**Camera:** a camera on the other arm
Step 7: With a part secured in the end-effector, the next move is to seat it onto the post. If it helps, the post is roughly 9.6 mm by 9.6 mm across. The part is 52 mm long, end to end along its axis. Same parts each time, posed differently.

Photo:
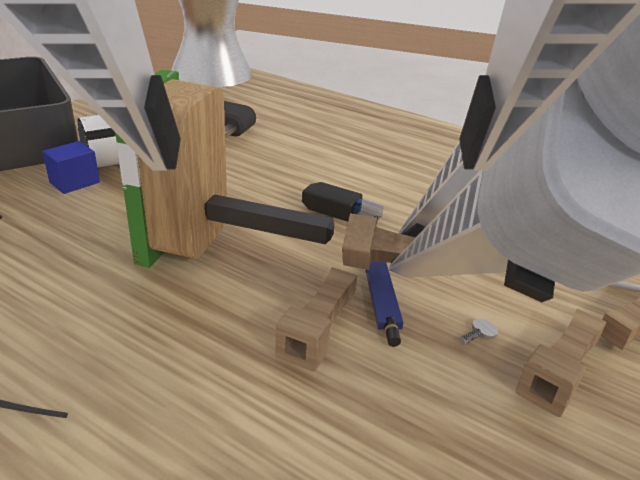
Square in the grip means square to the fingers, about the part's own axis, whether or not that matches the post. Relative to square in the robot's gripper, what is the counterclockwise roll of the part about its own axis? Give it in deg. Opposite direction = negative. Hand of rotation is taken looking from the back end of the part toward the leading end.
0
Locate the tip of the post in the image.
(332, 232)

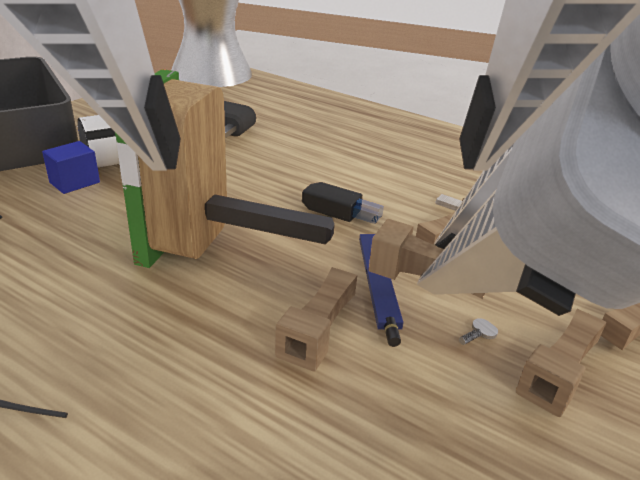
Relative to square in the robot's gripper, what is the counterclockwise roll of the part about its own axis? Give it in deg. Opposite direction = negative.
-25
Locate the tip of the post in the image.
(332, 232)
